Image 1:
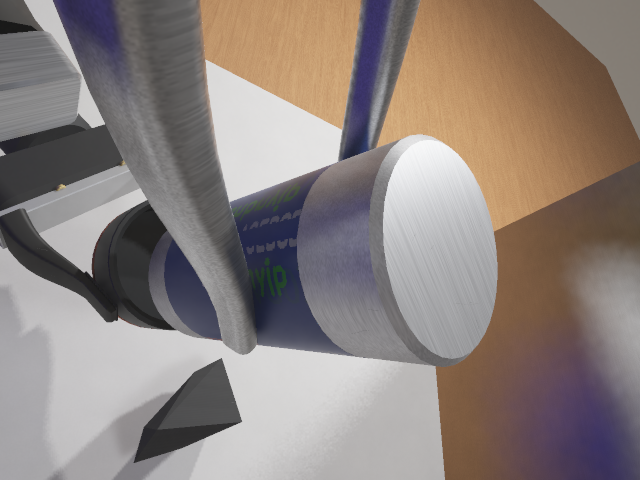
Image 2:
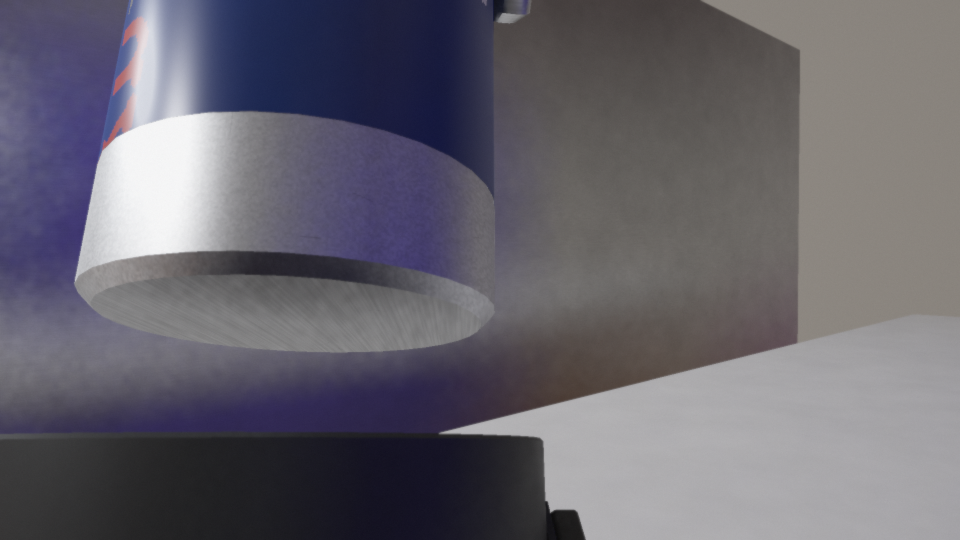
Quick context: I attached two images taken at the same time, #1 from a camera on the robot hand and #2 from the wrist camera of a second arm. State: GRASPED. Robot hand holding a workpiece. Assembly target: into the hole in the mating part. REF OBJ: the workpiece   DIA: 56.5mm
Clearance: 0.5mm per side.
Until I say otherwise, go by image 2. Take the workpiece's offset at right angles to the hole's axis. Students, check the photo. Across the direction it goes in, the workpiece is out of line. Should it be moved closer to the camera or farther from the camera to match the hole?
Closer

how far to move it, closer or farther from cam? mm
closer, 10 mm

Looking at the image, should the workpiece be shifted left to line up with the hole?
Yes
